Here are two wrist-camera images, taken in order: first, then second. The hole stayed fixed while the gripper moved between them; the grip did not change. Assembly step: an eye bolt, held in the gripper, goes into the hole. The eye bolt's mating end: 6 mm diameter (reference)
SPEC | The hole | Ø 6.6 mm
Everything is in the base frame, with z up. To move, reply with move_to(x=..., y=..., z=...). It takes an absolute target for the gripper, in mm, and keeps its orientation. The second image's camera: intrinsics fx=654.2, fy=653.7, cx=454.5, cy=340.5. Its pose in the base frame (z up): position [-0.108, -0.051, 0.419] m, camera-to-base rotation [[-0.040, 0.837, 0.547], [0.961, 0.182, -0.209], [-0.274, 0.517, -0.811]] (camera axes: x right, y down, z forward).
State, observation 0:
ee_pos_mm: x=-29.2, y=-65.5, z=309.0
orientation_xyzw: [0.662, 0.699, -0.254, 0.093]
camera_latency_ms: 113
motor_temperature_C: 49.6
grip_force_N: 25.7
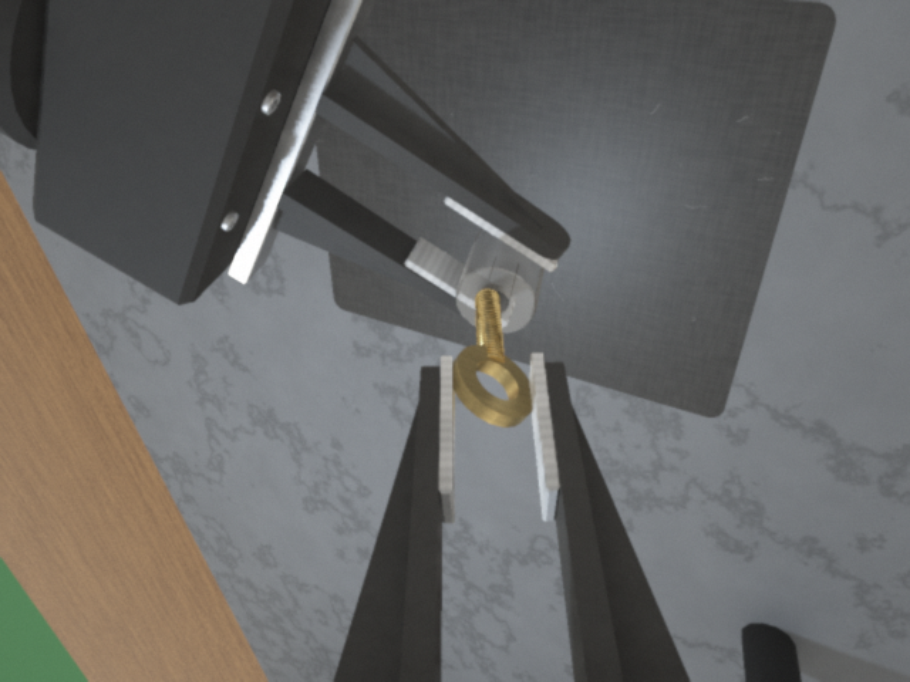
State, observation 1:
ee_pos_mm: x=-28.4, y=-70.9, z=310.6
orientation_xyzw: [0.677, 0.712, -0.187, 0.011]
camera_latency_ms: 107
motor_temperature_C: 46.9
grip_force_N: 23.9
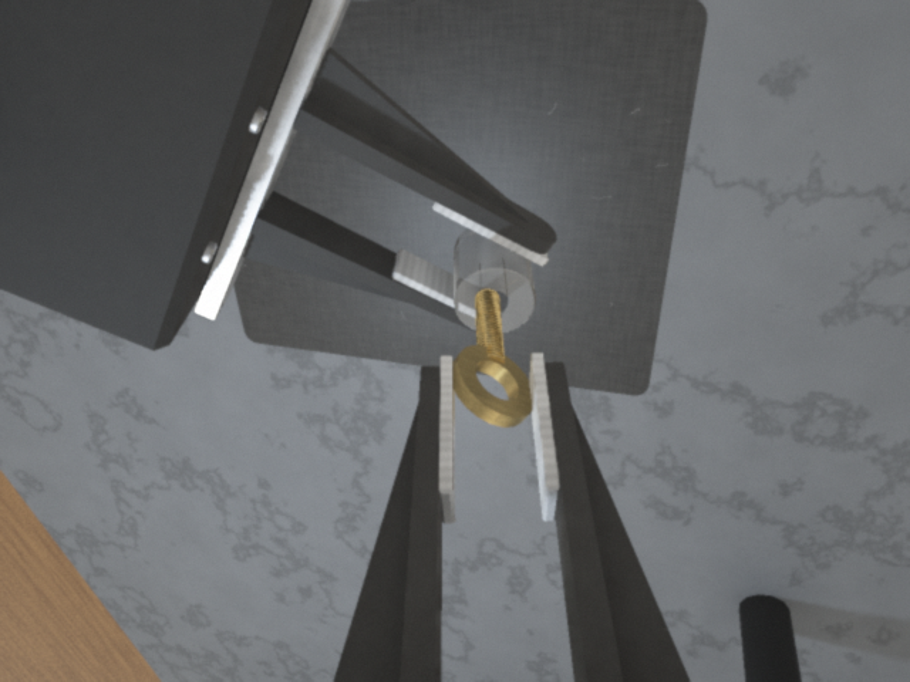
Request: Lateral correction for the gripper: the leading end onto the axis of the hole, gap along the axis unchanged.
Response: move_to(x=-26.9, y=-69.1, z=309.9)

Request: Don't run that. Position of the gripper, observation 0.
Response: x=-29.2, y=-65.5, z=309.0
